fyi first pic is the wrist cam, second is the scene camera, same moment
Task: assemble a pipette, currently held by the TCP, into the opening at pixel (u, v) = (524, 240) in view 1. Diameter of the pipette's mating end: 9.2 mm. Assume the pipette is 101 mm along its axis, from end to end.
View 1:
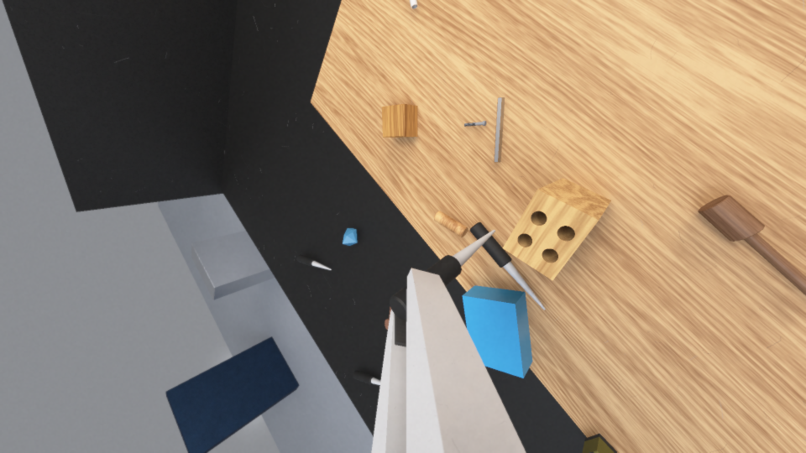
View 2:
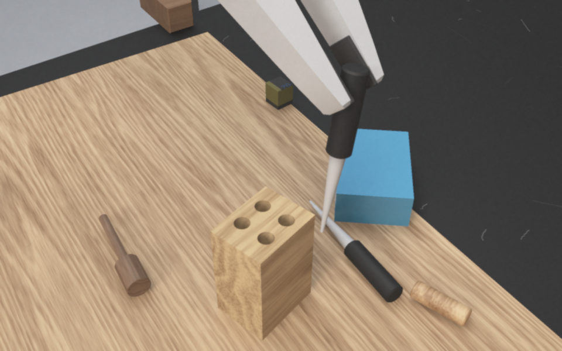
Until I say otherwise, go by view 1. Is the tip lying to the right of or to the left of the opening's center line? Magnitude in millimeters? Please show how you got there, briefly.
Tip at (494, 230), opening at (524, 240)
Gap along the axis ≈ 0.3 mm
Pushed straight in, it lands at (494, 230)
Its miss has a component of 31.4 px left
Scale that way ≈ 1.43 px/mm
Offset = 31.4 / 1.43 = 22.0 mm
Answer: left, 22.0 mm

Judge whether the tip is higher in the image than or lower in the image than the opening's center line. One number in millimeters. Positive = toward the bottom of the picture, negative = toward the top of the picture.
-2.4

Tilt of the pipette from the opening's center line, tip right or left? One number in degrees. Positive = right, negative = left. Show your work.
Tip at (494, 230)
50 mm back along its center line: (455, 262)
If it were straight, that would be at (460, 250)
The difference has a component of 5.6 px left
At about 1.5 px/mm, that's 5.6 / 1.5 = 3.7 mm
Its tail end leans asin(3.7 / 50) = 4° that way, so its tip points right
Answer: 4

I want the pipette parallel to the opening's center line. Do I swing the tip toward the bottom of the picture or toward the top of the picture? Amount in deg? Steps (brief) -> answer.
Tip at (494, 230)
50 mm back along its center line: (455, 262)
If it were straight, that would be at (460, 250)
The difference has a component of 14.2 px toward the bottom of the picture
At about 1.51 px/mm, that's 14.2 / 1.51 = 9.4 mm
Its tail end leans asin(9.4 / 50) = 11° that way, so its tip points toward the top of the picture
Answer: down, 11°
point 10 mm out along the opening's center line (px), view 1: (519, 244)
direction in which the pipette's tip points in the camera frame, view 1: [0.69, -0.39, 0.62]
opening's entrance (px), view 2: (286, 220)
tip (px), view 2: (321, 231)
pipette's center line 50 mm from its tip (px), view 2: (337, 157)
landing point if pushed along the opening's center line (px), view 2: (321, 231)
